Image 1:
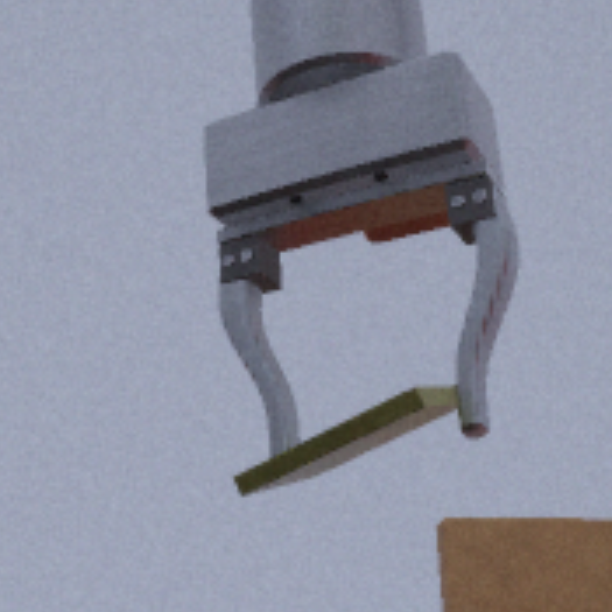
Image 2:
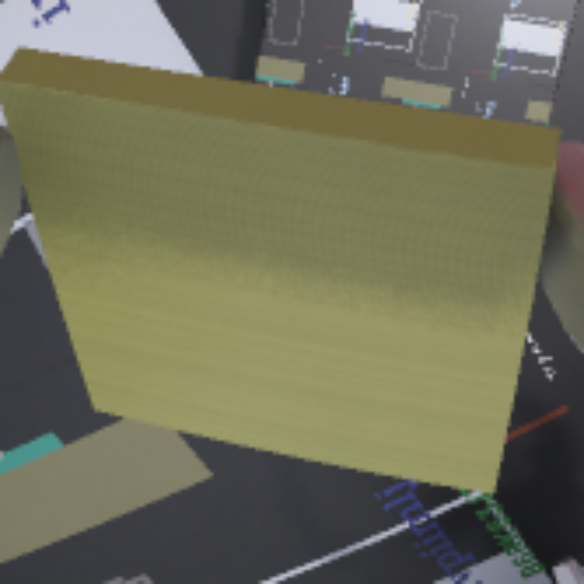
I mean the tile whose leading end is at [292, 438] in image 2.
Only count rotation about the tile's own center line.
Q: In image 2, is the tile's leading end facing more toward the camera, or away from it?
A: Away
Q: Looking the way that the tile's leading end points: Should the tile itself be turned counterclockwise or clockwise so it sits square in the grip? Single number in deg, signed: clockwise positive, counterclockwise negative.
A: -15.0
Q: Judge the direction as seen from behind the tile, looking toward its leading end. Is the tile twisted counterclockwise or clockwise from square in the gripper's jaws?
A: Clockwise
